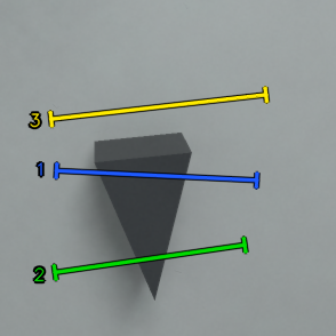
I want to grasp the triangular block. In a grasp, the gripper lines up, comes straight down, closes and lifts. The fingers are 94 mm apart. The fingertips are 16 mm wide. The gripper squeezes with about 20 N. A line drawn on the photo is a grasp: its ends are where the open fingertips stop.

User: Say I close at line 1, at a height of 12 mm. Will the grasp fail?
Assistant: No.
